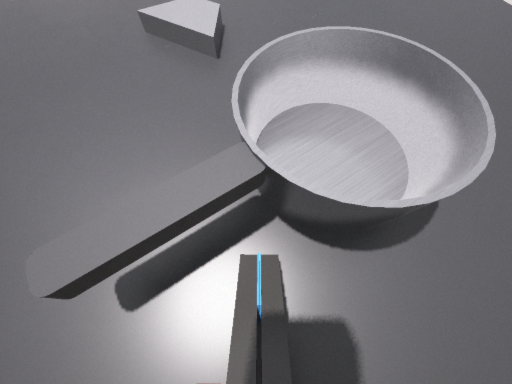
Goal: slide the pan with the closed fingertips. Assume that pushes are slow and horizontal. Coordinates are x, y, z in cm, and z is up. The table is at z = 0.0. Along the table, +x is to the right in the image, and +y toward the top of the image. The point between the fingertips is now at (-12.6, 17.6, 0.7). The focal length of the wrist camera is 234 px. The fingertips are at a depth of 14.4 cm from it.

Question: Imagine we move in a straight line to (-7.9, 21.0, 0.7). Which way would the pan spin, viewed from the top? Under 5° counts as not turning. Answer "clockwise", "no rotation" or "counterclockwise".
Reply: counterclockwise
